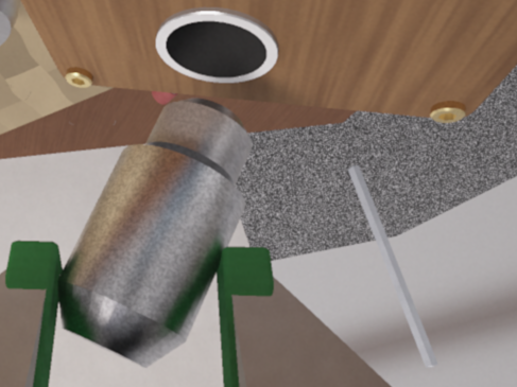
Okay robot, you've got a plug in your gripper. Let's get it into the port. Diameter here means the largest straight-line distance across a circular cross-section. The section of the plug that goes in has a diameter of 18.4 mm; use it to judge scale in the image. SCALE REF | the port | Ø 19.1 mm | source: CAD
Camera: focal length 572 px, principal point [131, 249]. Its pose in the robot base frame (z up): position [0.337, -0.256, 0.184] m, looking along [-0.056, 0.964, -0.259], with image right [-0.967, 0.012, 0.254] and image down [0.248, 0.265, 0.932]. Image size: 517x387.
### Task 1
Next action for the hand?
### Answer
Tilt the plug's rear end 14° right, pivoting on its tip. Shift the plug 1.5 mm left and 4.4 mm towards the camera. Then guide it straight in.

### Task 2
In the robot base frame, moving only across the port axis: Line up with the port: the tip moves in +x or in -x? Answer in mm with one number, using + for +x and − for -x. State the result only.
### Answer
+1.6

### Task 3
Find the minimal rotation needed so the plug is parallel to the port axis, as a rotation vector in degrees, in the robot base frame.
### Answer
[-1, -14, 1]

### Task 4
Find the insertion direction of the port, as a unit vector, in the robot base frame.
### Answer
[-0.43, -0.07, -0.90]

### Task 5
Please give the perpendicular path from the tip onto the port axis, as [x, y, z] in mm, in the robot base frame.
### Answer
[1.6, -4.4, -0.4]
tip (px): [211, 118]
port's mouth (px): [215, 51]
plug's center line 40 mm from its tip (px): [122, 308]
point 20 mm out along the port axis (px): [198, 150]
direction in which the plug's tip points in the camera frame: [0.42, -0.89, 0.19]
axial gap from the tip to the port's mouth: 11.3 mm
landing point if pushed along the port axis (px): [221, 64]
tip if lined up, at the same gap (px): [205, 106]
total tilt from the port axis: 14°
